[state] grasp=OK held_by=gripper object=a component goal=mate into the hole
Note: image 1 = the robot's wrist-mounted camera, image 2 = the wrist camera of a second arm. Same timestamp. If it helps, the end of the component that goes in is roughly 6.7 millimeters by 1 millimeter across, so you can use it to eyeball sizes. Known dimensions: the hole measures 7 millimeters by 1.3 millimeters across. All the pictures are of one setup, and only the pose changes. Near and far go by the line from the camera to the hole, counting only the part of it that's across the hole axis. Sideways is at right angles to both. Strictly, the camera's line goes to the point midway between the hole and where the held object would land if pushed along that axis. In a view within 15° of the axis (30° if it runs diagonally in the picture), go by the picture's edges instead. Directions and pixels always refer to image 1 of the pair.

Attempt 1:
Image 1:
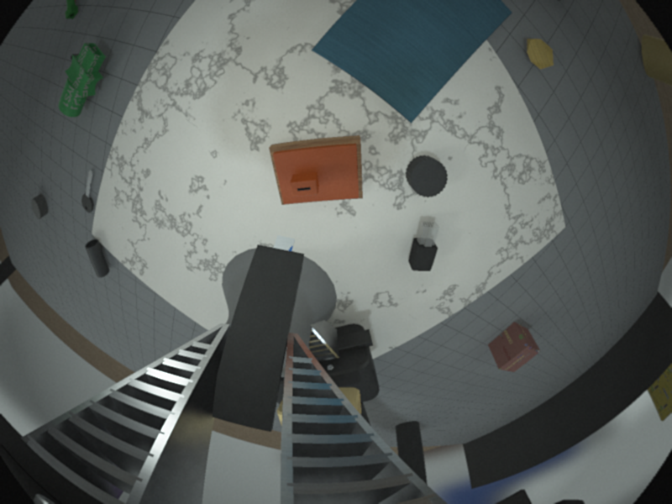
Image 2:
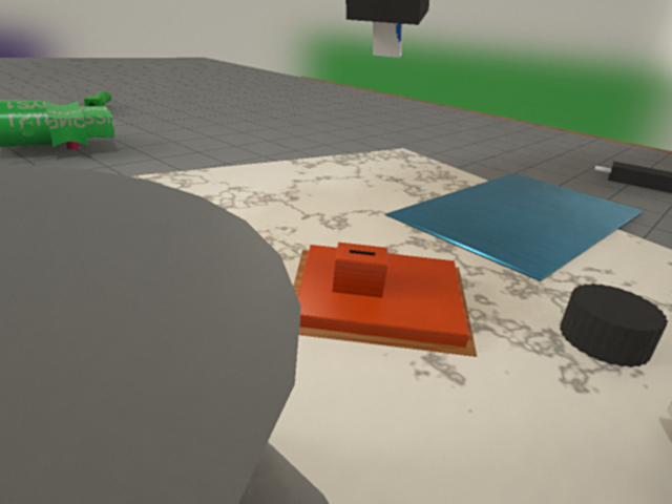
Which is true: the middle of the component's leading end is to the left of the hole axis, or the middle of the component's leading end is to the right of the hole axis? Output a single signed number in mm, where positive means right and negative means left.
-3
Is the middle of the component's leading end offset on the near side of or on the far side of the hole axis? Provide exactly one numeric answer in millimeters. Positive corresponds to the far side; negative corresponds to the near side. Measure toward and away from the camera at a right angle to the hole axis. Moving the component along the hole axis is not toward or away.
-6
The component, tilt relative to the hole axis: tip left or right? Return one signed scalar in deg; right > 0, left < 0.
3
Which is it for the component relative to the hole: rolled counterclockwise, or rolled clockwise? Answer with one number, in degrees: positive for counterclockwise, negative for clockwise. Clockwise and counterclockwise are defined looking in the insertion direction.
-16
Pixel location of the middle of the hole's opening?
(303, 189)
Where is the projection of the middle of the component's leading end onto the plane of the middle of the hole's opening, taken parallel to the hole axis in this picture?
(301, 178)

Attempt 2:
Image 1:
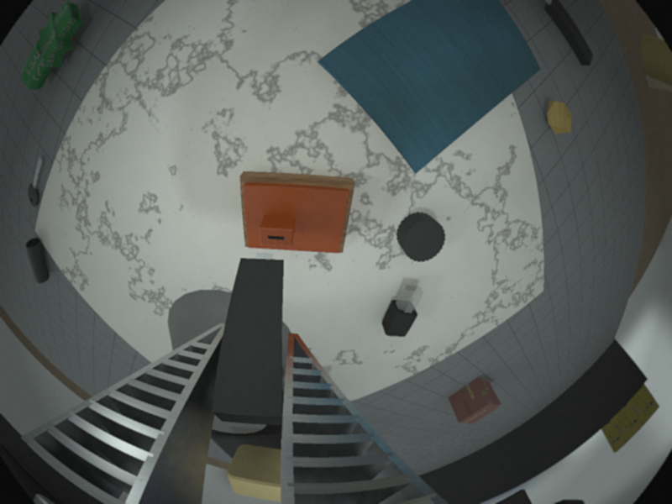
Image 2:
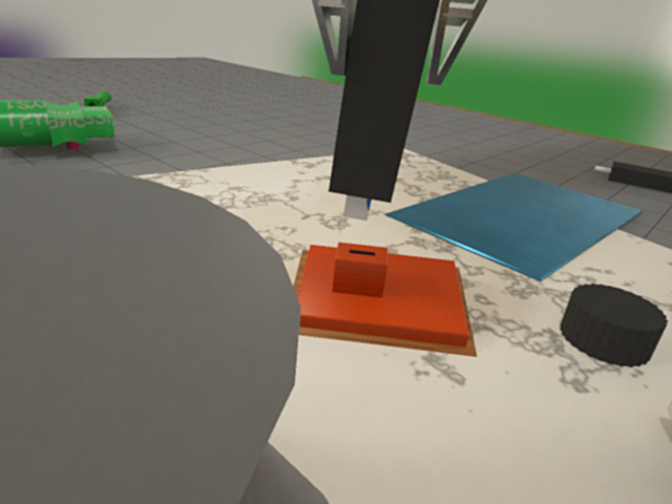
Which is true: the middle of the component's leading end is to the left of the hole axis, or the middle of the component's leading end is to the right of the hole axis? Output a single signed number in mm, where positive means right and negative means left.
-3
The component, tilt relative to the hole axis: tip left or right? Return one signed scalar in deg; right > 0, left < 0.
-4
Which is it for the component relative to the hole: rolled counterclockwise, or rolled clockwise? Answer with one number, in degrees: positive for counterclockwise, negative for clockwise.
-1
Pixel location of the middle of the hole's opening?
(276, 237)
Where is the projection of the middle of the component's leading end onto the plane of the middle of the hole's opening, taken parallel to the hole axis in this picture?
(269, 238)
